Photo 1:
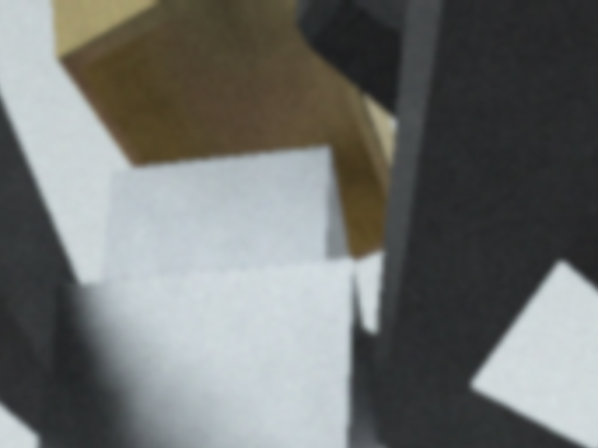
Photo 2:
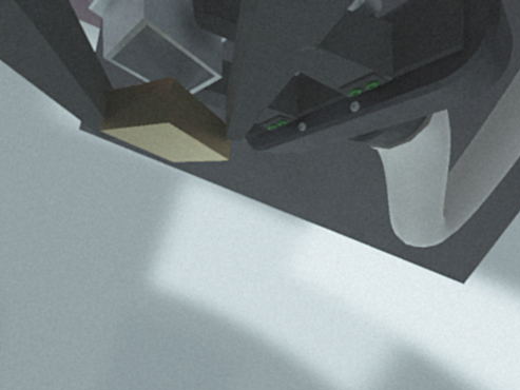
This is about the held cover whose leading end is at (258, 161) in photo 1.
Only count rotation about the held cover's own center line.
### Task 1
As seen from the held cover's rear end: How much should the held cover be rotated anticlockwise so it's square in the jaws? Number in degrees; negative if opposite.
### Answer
-31
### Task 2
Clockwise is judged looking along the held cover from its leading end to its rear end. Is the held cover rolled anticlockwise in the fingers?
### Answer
no
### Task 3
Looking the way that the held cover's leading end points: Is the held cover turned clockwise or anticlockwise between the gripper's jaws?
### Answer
anticlockwise
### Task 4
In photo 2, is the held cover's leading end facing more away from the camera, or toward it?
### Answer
away
